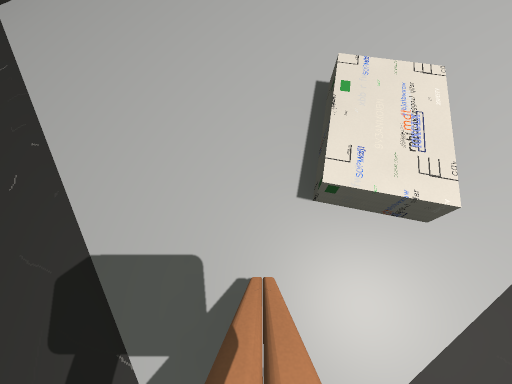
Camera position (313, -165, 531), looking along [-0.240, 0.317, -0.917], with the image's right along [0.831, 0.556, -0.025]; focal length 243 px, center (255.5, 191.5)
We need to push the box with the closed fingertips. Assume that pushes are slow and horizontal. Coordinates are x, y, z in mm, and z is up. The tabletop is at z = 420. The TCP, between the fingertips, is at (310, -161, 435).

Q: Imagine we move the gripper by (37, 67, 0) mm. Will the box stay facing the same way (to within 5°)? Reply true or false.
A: false

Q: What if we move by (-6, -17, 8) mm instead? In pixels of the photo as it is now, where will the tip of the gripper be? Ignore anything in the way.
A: (219, 316)

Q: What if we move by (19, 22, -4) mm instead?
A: (334, 262)

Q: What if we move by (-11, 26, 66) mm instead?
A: (292, 78)
